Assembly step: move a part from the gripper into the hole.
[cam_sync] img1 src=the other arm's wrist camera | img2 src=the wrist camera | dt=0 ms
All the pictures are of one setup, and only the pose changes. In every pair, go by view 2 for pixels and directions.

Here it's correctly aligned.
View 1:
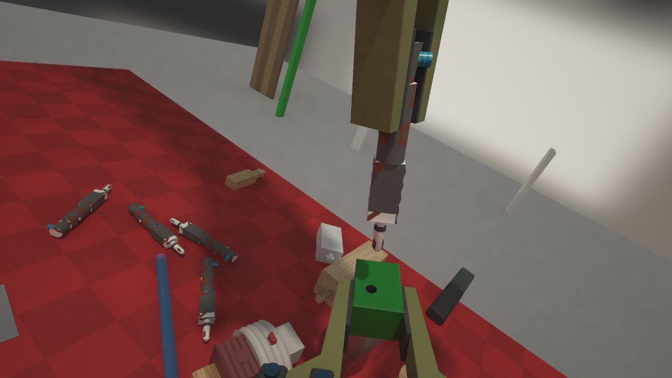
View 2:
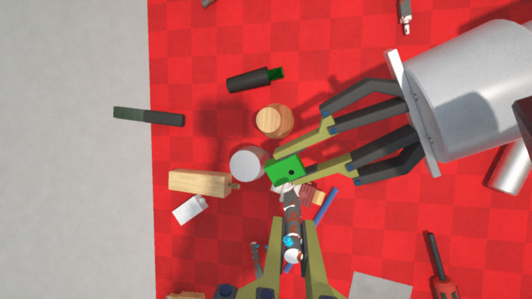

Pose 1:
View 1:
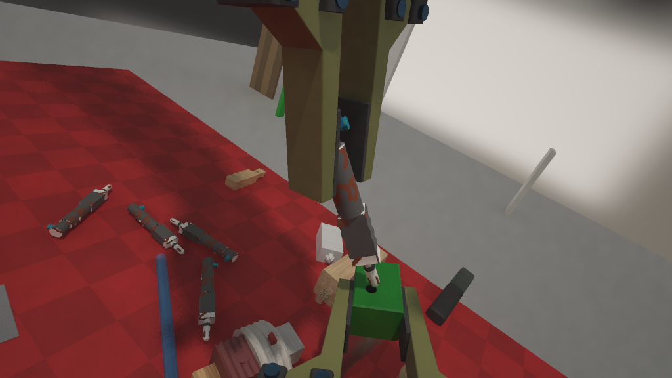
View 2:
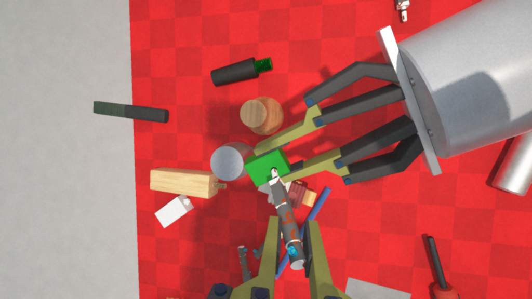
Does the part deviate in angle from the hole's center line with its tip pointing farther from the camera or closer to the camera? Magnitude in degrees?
14° closer
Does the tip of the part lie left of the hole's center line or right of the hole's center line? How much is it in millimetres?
0.3 mm left
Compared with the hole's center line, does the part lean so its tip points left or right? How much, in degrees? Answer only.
15° left
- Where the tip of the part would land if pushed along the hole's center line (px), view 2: (273, 168)

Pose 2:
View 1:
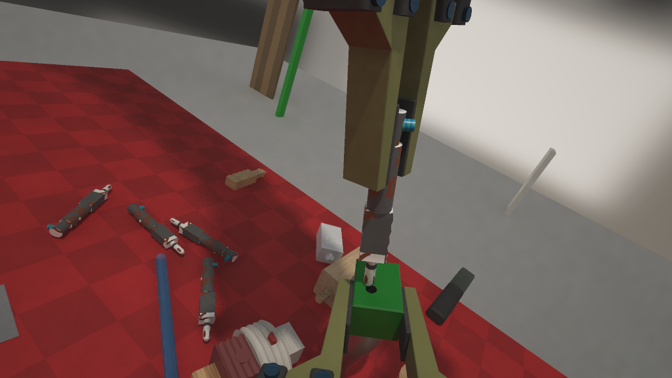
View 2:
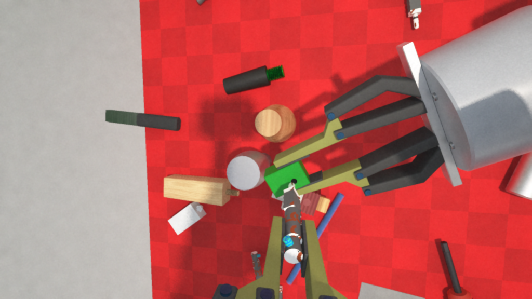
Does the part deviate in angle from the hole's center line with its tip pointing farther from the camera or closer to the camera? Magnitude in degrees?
0°
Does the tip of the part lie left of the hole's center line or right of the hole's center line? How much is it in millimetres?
1.9 mm left
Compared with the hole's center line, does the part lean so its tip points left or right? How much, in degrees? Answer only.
0°
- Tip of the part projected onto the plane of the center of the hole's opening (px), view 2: (291, 183)
